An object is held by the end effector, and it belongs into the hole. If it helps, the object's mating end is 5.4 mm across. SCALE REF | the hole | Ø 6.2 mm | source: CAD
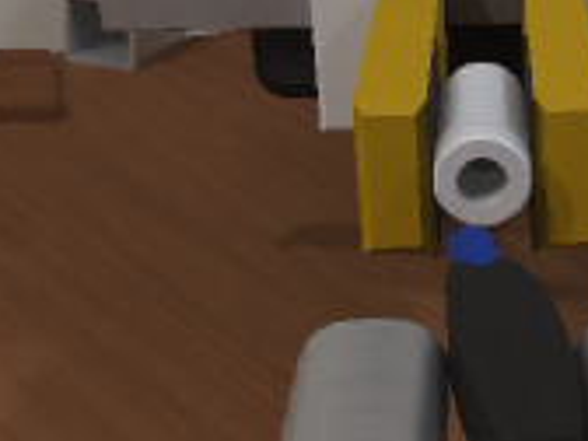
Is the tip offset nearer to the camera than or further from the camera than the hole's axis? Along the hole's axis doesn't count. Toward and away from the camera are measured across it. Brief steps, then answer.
Tip at [471, 248], hole at [482, 182]
Gap along the axis ≈ 10.9 mm
Pushed straight in, it lands at [471, 210]
Its miss has a component of 28.0 px further from the camera
Scale that way ≈ 8.02 px/mm
Offset = 28.0 / 8.02 = 3.5 mm
Answer: further

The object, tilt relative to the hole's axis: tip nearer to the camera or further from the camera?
further

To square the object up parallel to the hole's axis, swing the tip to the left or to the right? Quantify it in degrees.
right, 6°
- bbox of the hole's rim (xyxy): [455, 157, 508, 207]
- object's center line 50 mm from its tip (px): [529, 426]
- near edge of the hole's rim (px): [482, 157]
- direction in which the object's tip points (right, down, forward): [-0.17, -0.32, 0.93]
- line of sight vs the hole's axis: 21°
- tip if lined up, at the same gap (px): [482, 218]
